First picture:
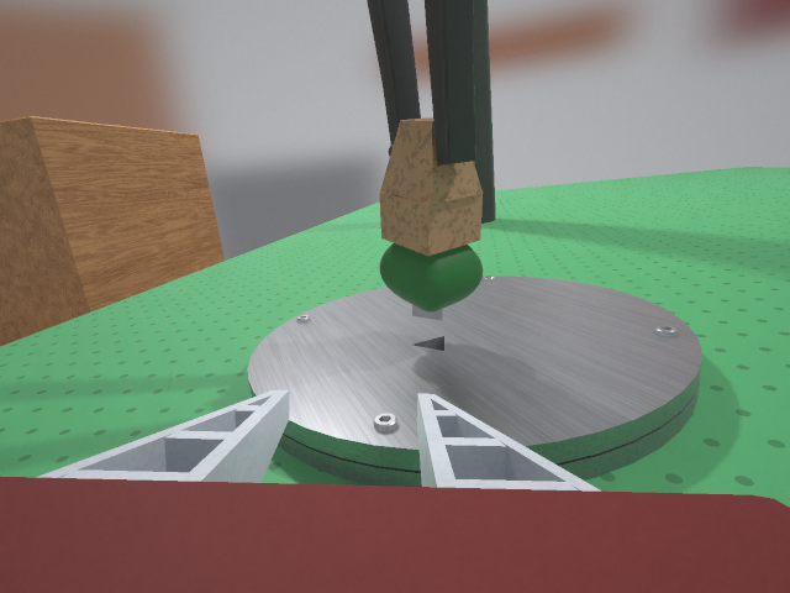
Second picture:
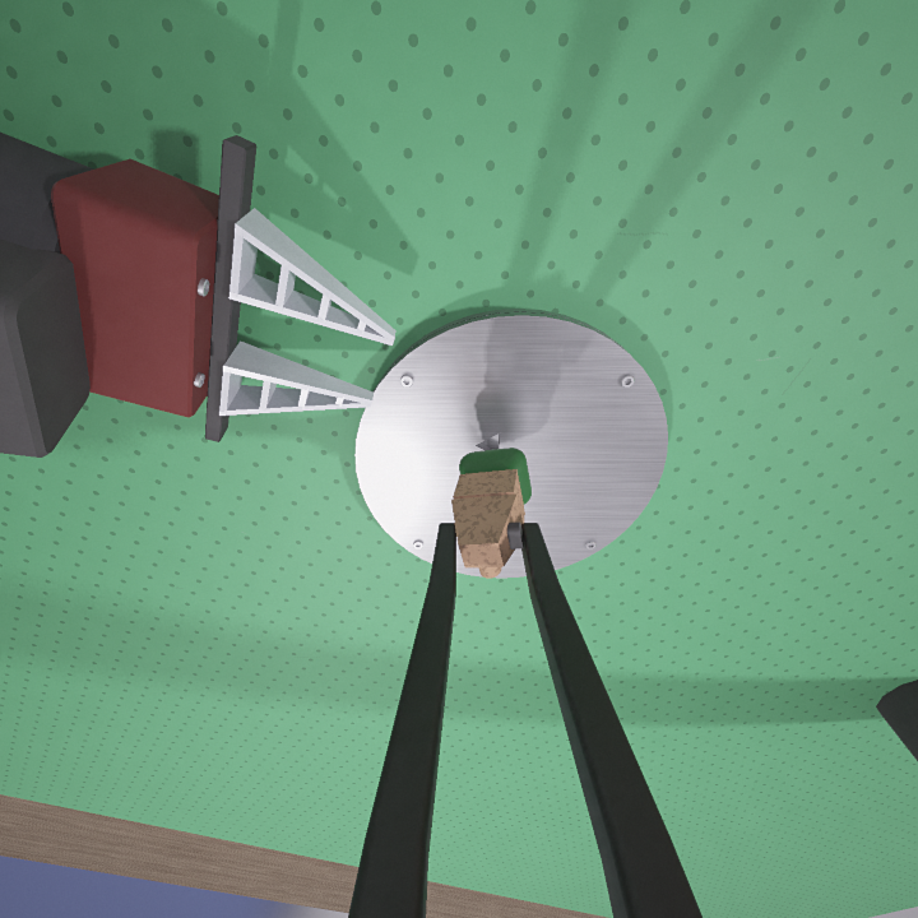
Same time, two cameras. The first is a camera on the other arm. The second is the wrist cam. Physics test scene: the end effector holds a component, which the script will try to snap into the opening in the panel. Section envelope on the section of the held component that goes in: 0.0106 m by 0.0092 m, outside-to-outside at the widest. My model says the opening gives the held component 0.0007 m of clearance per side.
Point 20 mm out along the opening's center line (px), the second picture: (494, 469)
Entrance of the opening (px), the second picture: (491, 445)
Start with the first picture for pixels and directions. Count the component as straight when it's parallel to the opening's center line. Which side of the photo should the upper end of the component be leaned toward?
The left.
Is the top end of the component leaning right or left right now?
Right
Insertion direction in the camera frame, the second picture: [0.00, -0.54, 0.84]
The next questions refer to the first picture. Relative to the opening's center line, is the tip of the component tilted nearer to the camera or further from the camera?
Further
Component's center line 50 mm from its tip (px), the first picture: (430, 160)
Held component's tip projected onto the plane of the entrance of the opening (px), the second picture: (497, 448)
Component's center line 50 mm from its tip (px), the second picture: (485, 533)
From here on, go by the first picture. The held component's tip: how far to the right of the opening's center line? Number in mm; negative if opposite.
-0.1
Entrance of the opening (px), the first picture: (432, 343)
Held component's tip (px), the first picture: (430, 314)
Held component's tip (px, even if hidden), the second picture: (499, 458)
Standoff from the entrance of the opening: 9.2 mm
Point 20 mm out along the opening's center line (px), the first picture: (428, 286)
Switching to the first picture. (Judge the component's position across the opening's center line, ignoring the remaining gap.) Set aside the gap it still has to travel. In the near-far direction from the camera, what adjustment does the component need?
Move it nearer the camera.
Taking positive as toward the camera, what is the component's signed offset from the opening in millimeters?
-3.5 mm
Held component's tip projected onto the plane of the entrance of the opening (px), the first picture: (432, 339)
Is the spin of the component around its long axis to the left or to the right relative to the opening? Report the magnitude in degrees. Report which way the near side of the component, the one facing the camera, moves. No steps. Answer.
Right, 13°
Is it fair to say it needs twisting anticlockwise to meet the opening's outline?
No
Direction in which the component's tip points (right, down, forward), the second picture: [0.18, -0.53, 0.83]
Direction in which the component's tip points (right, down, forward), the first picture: [0.04, 0.90, 0.43]
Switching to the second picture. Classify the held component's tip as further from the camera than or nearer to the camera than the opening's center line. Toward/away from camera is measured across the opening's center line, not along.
Further
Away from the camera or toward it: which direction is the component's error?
Away from the camera.
